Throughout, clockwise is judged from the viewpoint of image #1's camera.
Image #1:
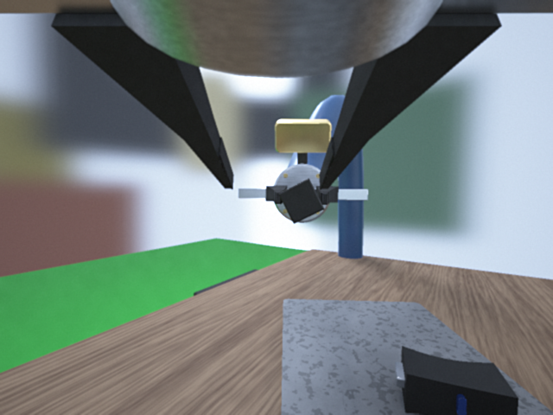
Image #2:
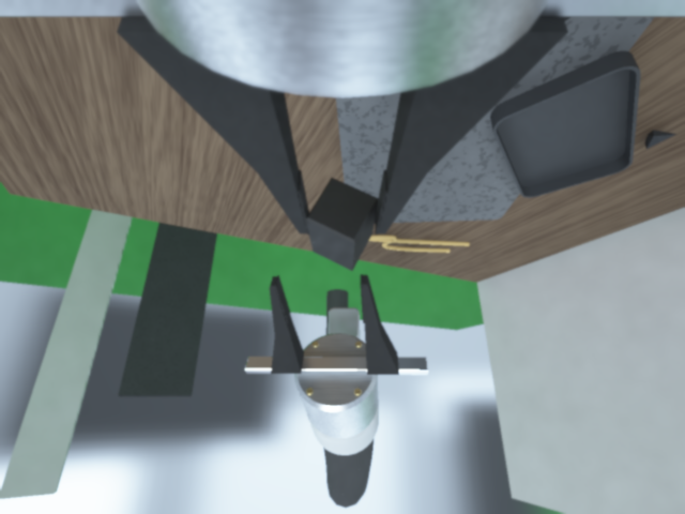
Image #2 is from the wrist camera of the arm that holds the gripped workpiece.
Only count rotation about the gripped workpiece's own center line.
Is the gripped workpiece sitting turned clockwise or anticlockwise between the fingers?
anticlockwise
